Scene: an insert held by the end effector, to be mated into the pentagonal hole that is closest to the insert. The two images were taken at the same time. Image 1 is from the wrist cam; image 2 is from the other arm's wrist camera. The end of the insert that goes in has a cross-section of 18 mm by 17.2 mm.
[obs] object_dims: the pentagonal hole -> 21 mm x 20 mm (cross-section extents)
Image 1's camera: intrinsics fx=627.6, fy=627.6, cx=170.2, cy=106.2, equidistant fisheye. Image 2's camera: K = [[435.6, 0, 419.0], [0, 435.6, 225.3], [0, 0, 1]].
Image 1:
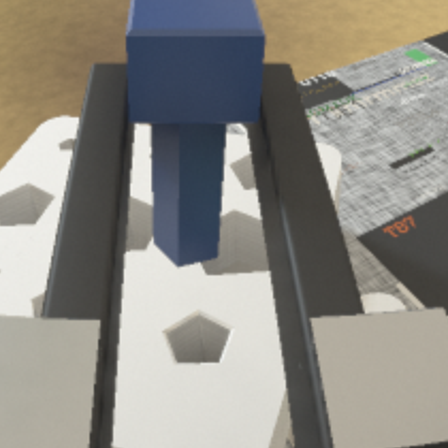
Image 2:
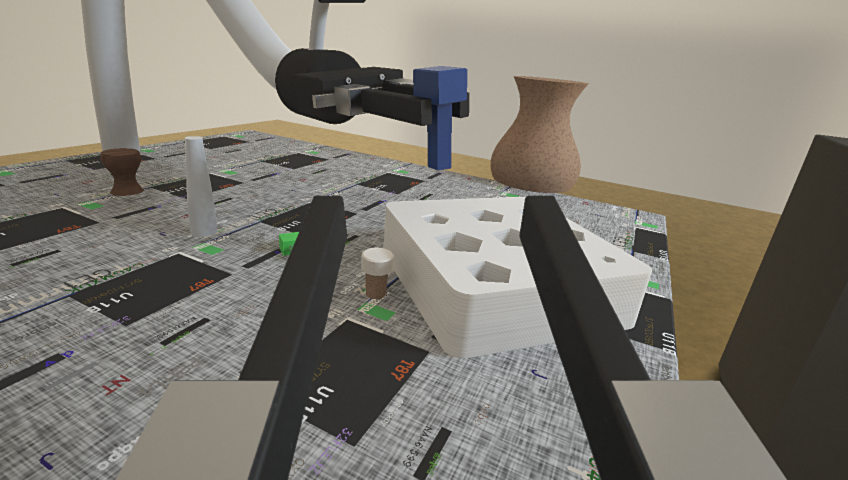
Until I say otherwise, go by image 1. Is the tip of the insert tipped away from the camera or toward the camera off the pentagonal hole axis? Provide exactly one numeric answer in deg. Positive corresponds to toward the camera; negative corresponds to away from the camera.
-2
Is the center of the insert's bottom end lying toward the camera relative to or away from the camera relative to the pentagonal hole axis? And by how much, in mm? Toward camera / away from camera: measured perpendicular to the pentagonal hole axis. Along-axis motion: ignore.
away, 0.2 mm
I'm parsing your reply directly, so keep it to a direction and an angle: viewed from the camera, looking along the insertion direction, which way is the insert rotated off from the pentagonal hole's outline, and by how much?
counterclockwise 20°
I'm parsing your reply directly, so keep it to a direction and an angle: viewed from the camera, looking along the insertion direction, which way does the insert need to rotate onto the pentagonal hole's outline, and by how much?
clockwise 20°
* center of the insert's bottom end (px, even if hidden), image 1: [188, 244]
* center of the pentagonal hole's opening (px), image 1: [198, 338]
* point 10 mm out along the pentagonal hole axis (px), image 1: [195, 319]
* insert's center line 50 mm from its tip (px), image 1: [192, 86]
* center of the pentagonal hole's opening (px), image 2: [435, 218]
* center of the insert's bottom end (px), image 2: [440, 167]
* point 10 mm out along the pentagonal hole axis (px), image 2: [436, 207]
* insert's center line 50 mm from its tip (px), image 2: [440, 98]
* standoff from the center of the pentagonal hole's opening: 42.3 mm
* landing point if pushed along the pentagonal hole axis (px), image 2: [434, 219]
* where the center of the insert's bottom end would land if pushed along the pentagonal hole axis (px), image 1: [201, 337]
